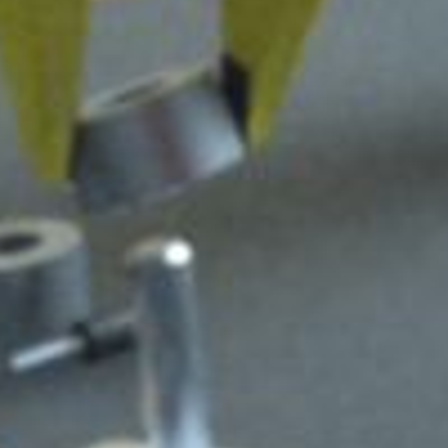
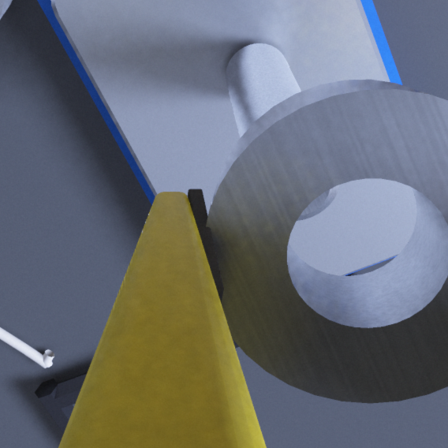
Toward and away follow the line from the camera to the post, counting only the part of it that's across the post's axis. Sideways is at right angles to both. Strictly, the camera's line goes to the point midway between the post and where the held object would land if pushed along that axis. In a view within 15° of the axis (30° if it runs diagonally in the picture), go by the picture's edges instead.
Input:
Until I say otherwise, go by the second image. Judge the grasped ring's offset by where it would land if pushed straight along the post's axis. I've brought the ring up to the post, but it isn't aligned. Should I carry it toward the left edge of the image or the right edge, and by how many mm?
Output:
The left edge, 4 mm

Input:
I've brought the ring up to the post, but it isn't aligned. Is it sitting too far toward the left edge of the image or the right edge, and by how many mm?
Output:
The right edge, 4 mm

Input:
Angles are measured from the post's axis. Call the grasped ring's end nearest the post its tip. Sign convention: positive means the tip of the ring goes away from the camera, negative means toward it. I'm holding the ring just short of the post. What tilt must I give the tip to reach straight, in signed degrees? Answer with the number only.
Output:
-17
